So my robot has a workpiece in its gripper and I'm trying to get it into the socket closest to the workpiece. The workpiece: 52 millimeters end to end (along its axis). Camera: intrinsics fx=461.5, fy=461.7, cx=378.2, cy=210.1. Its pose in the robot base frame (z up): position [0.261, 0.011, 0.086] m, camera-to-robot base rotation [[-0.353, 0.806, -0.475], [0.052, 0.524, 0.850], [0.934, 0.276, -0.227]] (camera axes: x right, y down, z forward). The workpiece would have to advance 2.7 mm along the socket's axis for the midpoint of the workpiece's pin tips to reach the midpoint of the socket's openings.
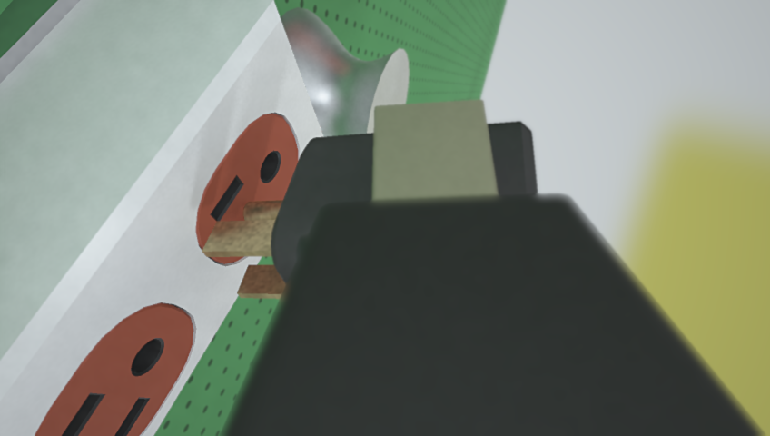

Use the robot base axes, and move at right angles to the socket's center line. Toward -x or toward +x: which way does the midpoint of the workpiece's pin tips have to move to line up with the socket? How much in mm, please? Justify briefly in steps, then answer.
Move toward the bottom of the picture ≈ -9.3 mm, along [0.93, 0.35, -0.10]
Move further from the camera ≈ 3.0 mm, along [-0.35, 0.94, 0.02]
x: -9.3 × 0.93 + 3.0 × -0.35 = -9.7 mm
Answer: 9.7 mm -x
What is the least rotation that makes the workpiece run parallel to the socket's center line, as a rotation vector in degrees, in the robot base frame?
[-12, 20, 1]
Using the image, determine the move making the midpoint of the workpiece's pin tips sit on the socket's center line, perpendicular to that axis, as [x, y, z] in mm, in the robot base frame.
[-9.7, -0.4, 1.0]
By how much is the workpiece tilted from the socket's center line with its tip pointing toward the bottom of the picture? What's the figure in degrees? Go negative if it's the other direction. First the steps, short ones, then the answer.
Tip at (237, 238)
10 mm back along its center line: (287, 237)
If it were straight, that would be at (283, 259)
The difference has a component of 22.2 px toward the top of the picture
At about 5.71 px/mm, that's 22.2 / 5.71 = 3.9 mm
Its rear end leans asin(3.9 / 10) = 23° that way, so its tip points toward the bottom of the picture
Answer: 23
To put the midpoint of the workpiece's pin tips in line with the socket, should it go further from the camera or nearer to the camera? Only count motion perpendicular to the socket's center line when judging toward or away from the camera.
further
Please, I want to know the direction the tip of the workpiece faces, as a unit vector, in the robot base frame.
[0.24, 0.20, -0.95]
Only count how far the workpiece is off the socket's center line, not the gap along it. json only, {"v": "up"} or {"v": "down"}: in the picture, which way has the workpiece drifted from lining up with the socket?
{"v": "down"}
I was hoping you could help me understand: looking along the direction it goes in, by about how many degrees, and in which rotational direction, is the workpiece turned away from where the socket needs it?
15° clockwise
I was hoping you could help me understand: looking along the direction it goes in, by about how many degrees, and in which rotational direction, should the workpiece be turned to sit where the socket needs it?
15° counterclockwise
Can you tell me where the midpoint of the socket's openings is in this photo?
(255, 191)
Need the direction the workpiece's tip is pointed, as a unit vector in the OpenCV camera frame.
[-0.96, 0.03, 0.27]
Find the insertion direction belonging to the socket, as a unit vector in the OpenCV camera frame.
[-0.89, -0.37, 0.26]
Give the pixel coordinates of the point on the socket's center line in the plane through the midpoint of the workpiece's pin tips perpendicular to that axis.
(266, 196)
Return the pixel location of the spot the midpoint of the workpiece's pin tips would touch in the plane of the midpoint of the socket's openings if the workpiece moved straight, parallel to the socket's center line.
(225, 232)
